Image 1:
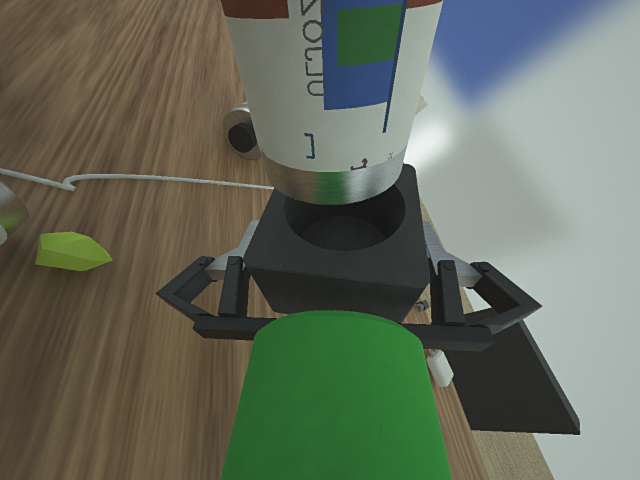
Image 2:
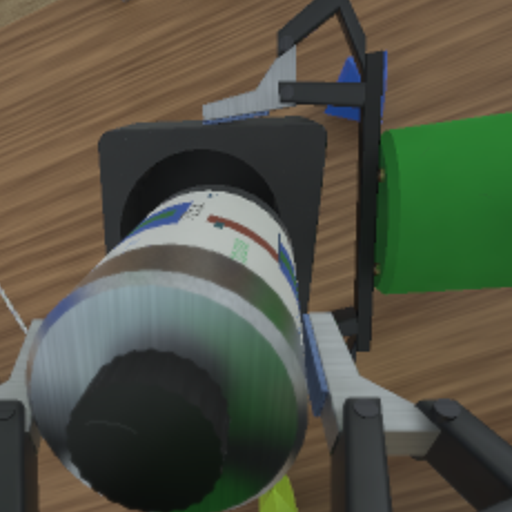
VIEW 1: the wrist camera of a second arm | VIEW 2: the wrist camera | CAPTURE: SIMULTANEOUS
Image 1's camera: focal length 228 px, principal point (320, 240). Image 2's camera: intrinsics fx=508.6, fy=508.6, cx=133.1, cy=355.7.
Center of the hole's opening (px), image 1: (343, 201)
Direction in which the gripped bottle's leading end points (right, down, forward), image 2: [0.24, -0.45, 0.86]
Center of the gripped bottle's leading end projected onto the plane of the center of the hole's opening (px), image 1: (333, 210)
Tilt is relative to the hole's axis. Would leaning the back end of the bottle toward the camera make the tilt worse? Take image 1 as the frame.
No
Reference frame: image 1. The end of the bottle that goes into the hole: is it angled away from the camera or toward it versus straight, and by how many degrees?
Toward the camera, 3°
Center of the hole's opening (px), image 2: (198, 234)
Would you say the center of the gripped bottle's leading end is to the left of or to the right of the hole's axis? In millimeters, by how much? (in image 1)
Left, 5.3 mm
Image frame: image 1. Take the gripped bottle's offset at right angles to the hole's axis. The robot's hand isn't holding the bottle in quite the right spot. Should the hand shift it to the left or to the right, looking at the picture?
It should shift it to the right.
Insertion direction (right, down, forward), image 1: [0.06, 0.62, 0.79]
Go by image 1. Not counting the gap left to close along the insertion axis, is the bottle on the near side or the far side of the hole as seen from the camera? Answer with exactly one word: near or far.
near
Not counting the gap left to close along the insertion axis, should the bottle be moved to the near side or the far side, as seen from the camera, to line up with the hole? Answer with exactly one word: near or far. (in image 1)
far
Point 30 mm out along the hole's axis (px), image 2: (191, 255)
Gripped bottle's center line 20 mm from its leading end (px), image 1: (331, 115)
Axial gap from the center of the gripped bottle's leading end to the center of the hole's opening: 26.5 mm
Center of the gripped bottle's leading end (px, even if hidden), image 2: (211, 265)
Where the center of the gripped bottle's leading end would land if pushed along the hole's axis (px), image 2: (214, 245)
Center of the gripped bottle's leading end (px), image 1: (332, 165)
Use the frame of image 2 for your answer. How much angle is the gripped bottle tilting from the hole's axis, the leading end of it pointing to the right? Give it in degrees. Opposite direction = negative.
3
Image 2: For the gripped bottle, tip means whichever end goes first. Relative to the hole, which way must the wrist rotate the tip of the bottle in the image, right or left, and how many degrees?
Left, 3 degrees
